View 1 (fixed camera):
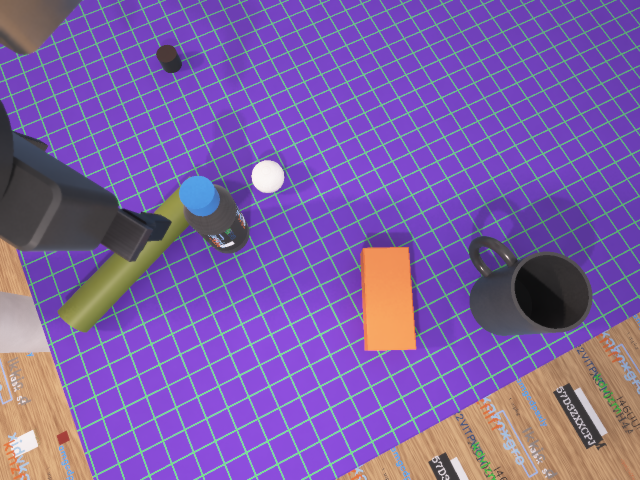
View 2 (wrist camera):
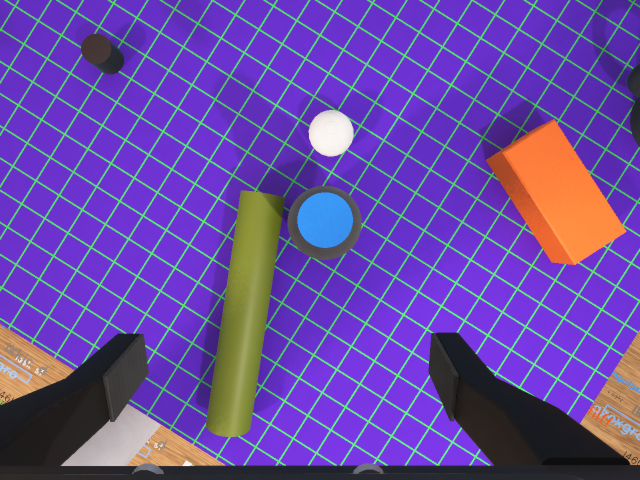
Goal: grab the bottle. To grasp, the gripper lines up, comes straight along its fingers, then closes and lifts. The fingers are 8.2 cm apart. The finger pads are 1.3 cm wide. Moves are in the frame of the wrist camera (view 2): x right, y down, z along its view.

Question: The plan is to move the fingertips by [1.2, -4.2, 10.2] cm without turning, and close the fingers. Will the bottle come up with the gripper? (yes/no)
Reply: yes

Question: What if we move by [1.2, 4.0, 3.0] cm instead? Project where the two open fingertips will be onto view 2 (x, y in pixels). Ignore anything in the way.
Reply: [216, 438] and [441, 438]

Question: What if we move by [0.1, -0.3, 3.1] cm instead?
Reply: [185, 319] and [408, 319]

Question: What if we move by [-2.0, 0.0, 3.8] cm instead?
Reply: [138, 325] and [351, 324]

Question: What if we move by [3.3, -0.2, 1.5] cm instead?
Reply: [266, 333] and [518, 332]

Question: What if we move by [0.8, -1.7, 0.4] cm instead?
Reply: [179, 292] and [454, 291]

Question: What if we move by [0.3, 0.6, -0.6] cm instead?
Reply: [147, 381] and [446, 380]

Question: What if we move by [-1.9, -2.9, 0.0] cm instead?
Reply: [81, 254] and [364, 253]
